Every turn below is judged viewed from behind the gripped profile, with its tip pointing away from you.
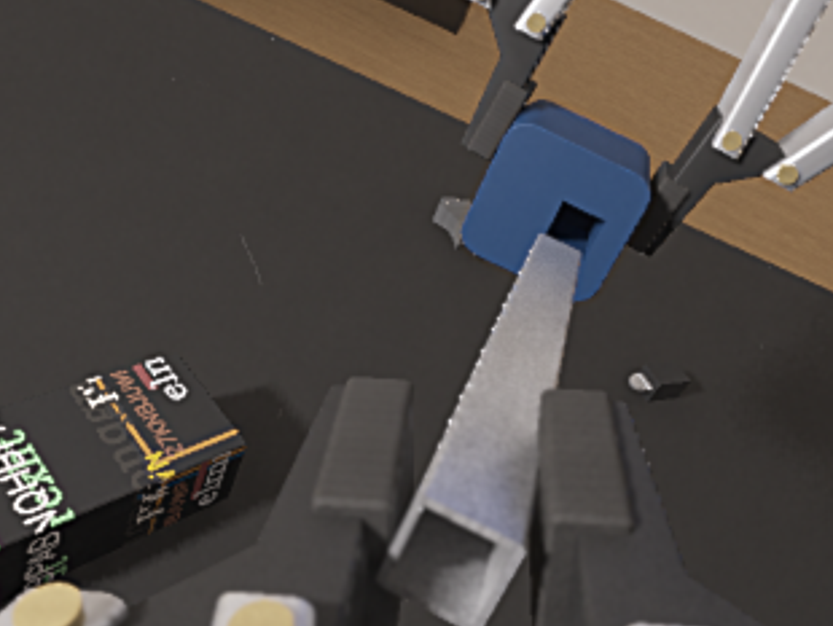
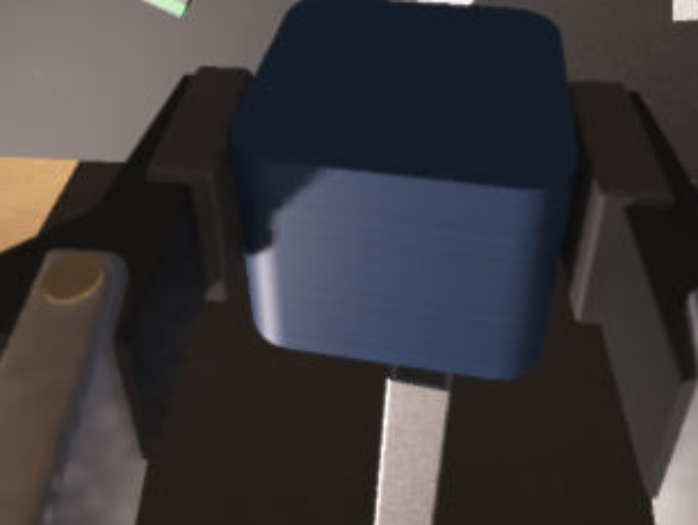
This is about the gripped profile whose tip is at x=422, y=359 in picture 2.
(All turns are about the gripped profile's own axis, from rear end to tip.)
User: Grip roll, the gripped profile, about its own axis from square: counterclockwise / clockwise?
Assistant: Clockwise
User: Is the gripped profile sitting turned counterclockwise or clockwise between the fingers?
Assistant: Clockwise
